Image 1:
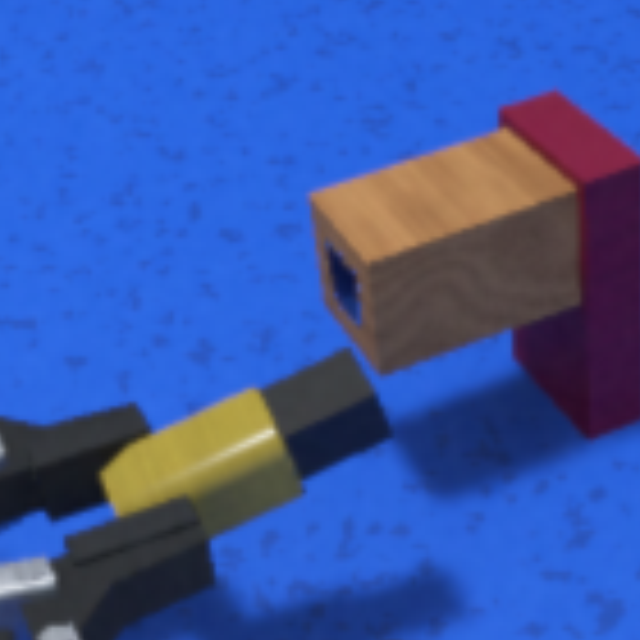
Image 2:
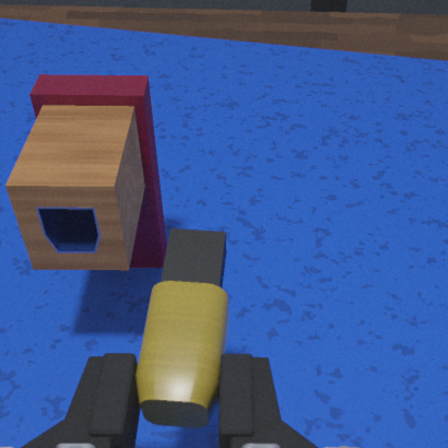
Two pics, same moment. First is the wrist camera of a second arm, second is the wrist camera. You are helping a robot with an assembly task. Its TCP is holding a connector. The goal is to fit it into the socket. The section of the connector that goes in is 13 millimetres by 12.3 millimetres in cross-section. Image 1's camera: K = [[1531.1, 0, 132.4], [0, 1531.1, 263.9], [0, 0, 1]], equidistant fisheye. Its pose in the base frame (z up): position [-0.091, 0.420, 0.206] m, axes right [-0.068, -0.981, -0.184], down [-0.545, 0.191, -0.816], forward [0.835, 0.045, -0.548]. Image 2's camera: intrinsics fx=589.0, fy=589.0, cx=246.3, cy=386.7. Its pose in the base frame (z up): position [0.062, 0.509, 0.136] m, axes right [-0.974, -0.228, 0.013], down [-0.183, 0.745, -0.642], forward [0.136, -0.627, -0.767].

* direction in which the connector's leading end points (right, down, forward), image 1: [0.90, -0.43, -0.03]
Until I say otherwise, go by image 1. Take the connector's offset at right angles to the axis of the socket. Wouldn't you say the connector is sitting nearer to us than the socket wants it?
Yes
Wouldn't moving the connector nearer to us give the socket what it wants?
No
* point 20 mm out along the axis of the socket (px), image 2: (55, 281)
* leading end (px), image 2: (199, 246)
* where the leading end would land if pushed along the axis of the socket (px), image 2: (201, 224)
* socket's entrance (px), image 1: (344, 285)
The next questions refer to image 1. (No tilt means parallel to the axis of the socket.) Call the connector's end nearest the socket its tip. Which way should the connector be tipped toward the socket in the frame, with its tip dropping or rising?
dropping
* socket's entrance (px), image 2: (71, 230)
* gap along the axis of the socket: 9.3 mm
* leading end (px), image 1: (373, 394)
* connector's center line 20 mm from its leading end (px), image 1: (261, 449)
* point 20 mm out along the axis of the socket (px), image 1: (241, 320)
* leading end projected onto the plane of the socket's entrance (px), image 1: (425, 375)
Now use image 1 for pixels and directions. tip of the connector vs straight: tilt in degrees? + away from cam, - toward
-11.2°
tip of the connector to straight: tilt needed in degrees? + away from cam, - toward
+11.2°
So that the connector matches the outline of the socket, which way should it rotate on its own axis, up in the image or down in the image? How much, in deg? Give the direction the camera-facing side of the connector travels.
0.0°
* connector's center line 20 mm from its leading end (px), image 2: (189, 314)
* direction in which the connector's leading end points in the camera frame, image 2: [0.08, -0.88, 0.47]
